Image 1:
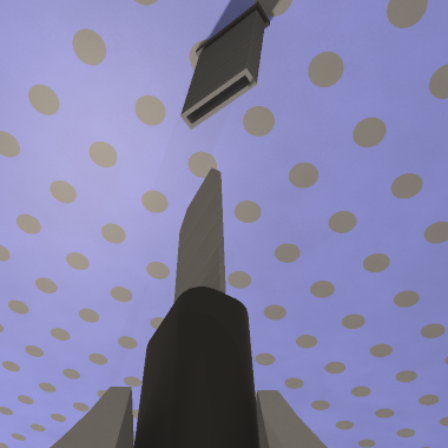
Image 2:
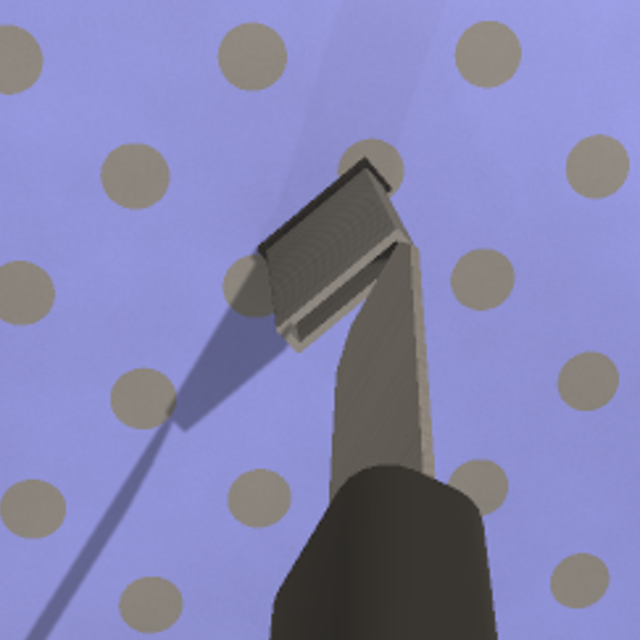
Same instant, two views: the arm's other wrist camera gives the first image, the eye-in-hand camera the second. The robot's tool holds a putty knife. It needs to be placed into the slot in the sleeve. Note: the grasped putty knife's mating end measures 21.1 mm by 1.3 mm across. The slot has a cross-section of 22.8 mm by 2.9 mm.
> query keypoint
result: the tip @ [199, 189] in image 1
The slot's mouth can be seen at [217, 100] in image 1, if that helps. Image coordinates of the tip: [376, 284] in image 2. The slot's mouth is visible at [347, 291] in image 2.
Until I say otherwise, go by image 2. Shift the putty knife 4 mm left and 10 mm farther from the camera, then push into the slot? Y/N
No. Swing the putty knife's back end 9° right and 6° closer to the camera, pivoting on its tip. Turn it 24° clockwise, as seen from its back end. Then make that move, and slide it straight in.
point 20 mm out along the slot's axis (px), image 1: [209, 134]
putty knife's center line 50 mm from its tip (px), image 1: [196, 296]
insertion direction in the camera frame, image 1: [0.12, -0.77, 0.63]
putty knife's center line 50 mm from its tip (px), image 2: [376, 496]
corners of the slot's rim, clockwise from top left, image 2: [287, 330], [396, 240], [407, 253], [299, 343]
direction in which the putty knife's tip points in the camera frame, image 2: [0.00, -0.37, 0.93]
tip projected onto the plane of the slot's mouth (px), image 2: [354, 227]
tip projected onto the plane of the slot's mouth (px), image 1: [212, 133]
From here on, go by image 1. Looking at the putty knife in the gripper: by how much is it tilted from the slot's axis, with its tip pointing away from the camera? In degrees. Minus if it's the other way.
9
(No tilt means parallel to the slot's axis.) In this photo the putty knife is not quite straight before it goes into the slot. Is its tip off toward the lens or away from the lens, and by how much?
Away from the lens, 9°
